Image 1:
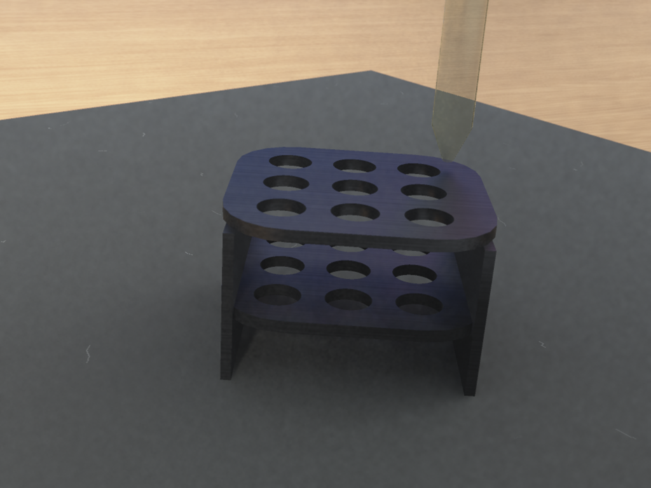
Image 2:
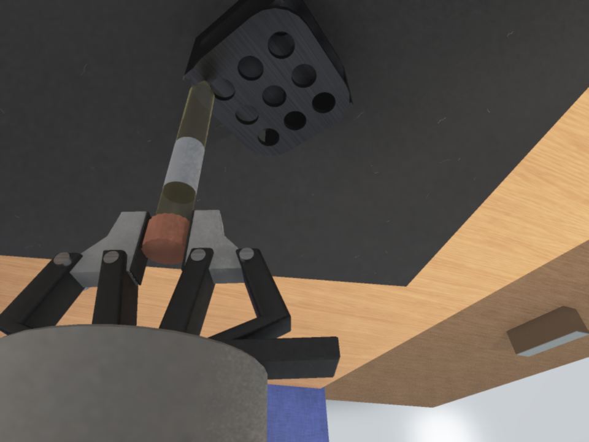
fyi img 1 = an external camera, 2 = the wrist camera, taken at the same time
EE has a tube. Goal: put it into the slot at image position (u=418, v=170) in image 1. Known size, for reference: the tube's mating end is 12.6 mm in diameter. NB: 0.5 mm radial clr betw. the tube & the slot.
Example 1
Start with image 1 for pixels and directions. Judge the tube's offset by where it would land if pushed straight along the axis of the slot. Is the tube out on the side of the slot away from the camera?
Yes

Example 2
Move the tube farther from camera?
No

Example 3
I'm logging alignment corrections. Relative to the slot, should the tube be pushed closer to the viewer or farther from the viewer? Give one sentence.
It should be pushed closer to the viewer.

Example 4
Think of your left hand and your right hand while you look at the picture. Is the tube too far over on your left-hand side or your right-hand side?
It's too far over on the right-hand side.
